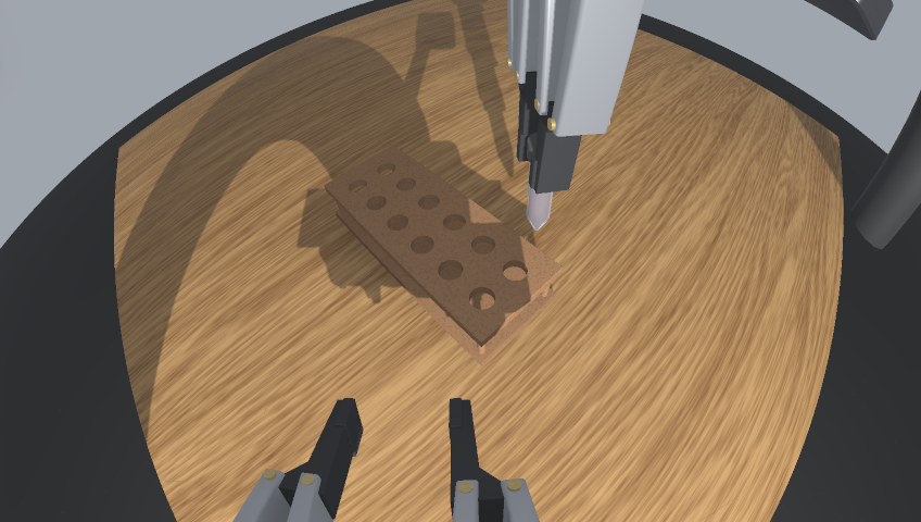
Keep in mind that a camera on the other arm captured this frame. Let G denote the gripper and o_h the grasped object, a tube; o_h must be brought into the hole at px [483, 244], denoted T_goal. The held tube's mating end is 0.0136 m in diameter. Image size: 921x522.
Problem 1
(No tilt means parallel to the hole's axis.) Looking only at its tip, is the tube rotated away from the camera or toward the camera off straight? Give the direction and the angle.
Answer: Away from the camera, 3°

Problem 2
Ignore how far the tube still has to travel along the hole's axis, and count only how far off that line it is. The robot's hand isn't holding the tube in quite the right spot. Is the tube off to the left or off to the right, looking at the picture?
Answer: It's off to the right.

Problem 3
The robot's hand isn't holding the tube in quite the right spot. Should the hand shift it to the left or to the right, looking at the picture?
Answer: It should shift it to the left.

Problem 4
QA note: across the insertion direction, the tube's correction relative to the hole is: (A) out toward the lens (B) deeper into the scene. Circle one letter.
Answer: A

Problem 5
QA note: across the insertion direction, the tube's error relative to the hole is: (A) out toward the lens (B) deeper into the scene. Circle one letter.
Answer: B
